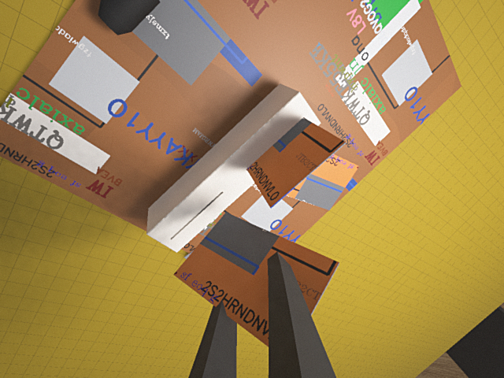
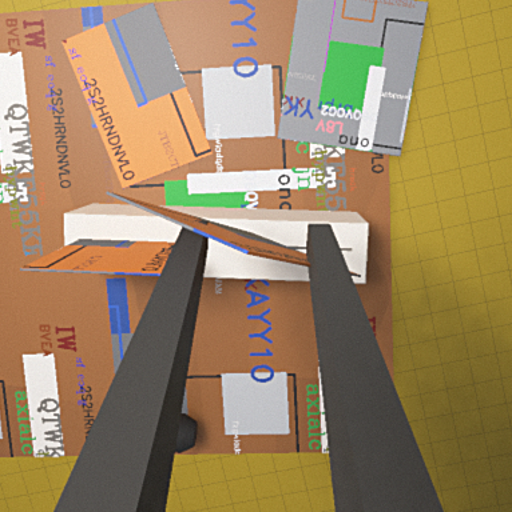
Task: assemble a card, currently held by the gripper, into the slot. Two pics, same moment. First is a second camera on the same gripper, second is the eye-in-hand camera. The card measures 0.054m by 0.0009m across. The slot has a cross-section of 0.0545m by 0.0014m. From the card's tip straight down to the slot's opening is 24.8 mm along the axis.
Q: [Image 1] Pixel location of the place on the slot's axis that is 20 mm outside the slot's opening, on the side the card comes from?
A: (199,232)
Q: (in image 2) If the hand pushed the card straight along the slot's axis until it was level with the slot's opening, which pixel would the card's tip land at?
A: (300,240)
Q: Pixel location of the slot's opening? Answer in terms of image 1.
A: (196,216)
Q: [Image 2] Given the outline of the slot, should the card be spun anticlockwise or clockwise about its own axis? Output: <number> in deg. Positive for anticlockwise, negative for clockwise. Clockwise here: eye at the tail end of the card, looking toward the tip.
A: 15.5
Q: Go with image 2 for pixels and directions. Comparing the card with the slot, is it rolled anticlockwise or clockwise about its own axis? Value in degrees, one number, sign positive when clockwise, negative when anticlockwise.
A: 15.5
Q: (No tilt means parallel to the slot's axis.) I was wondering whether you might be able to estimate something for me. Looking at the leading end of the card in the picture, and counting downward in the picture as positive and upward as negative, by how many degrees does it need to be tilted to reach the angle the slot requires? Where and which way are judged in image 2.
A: -18.2°
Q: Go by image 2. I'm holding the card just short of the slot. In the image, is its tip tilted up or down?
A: Down
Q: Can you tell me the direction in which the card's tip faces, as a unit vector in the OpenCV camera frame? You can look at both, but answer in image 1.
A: [-0.76, -0.26, 0.60]
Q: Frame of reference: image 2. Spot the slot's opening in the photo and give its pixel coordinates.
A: (294,247)
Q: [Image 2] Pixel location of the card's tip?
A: (302,253)
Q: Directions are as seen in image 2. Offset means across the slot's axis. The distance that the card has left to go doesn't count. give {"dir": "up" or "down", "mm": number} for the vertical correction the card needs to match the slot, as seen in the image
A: {"dir": "down", "mm": 3.5}
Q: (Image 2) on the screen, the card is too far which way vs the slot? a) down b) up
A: b
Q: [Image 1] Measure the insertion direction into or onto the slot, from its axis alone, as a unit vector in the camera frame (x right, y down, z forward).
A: [-0.27, -0.48, 0.84]
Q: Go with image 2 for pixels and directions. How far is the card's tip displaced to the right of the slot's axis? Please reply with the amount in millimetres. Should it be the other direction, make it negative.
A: 2.6
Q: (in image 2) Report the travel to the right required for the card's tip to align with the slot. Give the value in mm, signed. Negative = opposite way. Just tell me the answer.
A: -2.6
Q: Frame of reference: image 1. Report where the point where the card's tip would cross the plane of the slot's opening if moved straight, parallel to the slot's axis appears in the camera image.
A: (197,220)
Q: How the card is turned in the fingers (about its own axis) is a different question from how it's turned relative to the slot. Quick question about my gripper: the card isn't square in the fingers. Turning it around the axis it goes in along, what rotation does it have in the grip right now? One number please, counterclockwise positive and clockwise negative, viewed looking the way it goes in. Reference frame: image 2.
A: -21.5°
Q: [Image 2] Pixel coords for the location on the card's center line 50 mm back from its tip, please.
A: (239,237)
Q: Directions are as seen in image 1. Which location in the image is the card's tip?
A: (201,241)
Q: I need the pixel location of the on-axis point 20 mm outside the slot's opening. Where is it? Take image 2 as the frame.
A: (296,258)
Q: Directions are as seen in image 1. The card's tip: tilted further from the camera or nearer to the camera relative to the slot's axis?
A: Further
